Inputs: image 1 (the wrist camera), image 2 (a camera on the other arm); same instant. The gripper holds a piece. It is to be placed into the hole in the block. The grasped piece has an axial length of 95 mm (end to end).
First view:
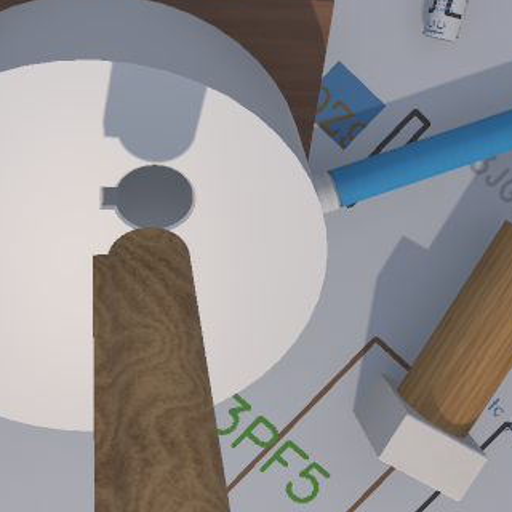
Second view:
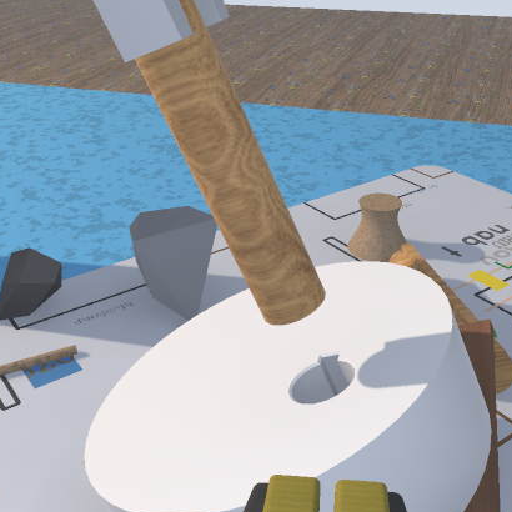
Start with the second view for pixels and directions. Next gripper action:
Swing the piece's tail end 3° further from the camera, pivoting on its tip. Roll it 4° clockwise, as seen from its tail end. Shift the piece 1.6 mm to the left and 1.2 mm nearer to the camera. Then push it straight in.
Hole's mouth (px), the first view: (154, 199)
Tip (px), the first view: (148, 260)
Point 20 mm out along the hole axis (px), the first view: (155, 252)
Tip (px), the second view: (294, 304)
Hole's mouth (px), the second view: (322, 380)
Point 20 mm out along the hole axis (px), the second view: (295, 320)
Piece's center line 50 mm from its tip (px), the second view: (215, 138)
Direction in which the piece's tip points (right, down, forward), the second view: [0.38, 0.85, 0.37]
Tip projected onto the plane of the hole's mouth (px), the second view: (326, 375)
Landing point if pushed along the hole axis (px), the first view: (147, 195)
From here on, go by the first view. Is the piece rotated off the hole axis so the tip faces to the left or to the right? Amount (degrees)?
Left, 3°
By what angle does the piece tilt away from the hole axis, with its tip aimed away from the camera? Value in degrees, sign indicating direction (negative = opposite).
0
